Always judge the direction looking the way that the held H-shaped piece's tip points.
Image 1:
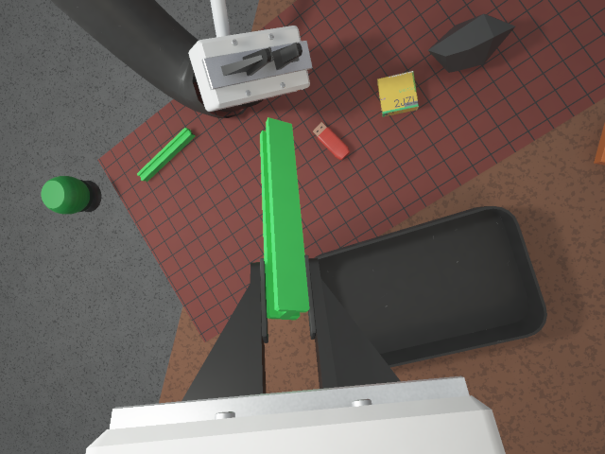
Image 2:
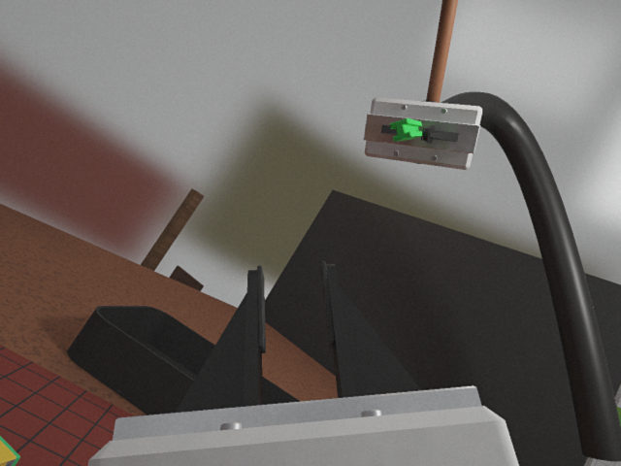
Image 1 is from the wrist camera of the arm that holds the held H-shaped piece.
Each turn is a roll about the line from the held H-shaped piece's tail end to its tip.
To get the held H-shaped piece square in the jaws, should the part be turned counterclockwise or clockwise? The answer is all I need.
counterclockwise
